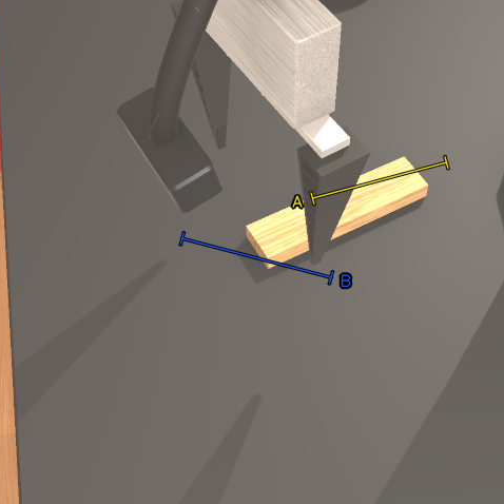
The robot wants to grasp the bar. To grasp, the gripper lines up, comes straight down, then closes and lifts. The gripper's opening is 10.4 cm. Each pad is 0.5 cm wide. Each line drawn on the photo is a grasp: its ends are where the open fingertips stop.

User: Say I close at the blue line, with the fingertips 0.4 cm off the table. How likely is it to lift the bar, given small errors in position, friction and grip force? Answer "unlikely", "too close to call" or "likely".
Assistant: unlikely
